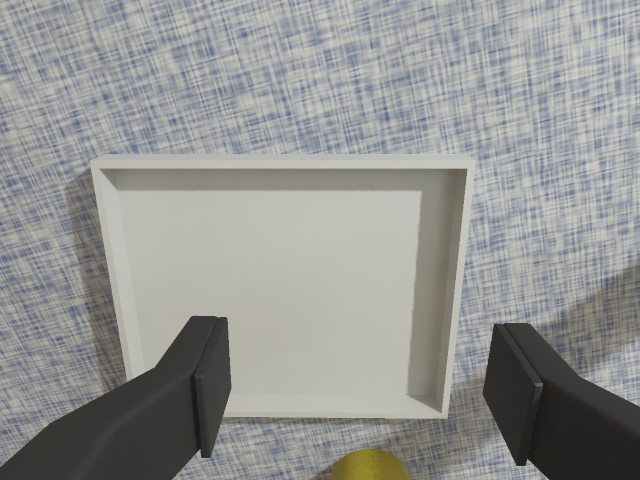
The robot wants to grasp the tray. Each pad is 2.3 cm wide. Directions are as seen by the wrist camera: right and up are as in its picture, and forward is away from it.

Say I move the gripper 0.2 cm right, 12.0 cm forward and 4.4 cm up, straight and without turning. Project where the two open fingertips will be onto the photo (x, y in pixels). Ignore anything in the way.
(277, 215) and (409, 218)

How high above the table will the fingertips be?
2.2 cm

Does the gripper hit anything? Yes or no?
No
